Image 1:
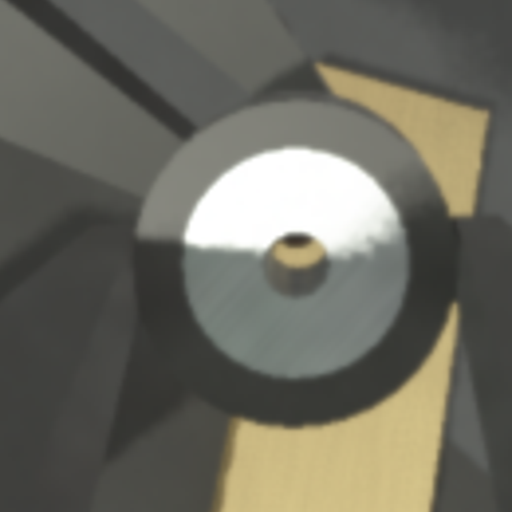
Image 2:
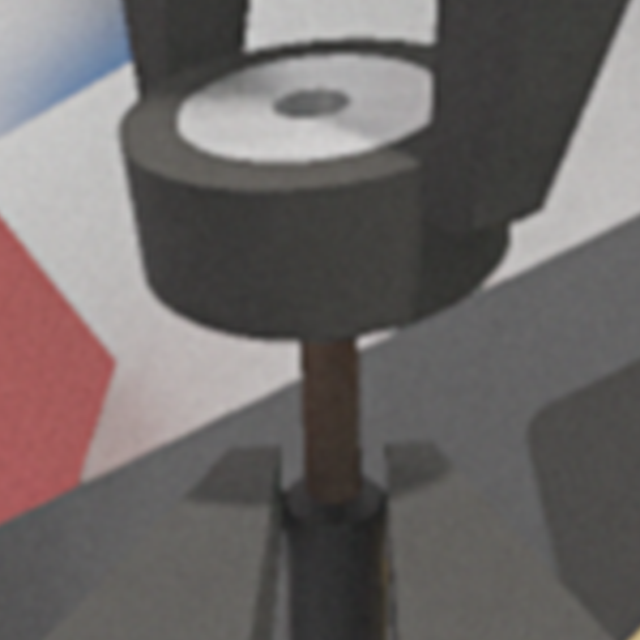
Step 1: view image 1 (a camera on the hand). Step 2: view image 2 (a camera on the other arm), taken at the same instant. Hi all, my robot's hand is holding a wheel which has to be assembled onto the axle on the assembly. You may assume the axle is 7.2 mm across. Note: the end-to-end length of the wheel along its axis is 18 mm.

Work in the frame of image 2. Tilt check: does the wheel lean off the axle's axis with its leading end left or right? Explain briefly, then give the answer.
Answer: Leading end at (327, 246)
10 mm back along its center line: (318, 168)
If it were straight, that would be at (325, 166)
The difference has a component of 6.4 px left
At about 8.86 px/mm, that's 6.4 / 8.86 = 0.7 mm
Its rear end leans asin(0.7 / 10) = 4° that way, so its leading end points right
Answer: right

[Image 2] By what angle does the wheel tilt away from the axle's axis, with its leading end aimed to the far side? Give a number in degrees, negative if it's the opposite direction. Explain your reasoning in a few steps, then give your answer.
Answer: If it were straight, the wheel would be seen about 65° from end-on
It's seen about 62° from end-on
Its rear end leans 65 - 62 = 3° to the near side, so its leading end points to the far side
Answer: 3
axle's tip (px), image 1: (296, 228)
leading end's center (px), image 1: (298, 236)
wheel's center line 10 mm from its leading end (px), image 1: (297, 251)
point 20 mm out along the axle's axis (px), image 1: (291, 272)
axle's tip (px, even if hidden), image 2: (326, 264)
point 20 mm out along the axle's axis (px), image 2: (321, 101)
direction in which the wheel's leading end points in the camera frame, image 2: [0.10, 0.90, 0.42]
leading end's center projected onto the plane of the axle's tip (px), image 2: (327, 261)
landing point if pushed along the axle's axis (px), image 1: (299, 232)

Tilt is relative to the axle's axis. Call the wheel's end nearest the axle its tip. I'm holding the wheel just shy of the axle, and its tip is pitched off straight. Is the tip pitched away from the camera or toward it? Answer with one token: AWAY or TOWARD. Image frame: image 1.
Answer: AWAY
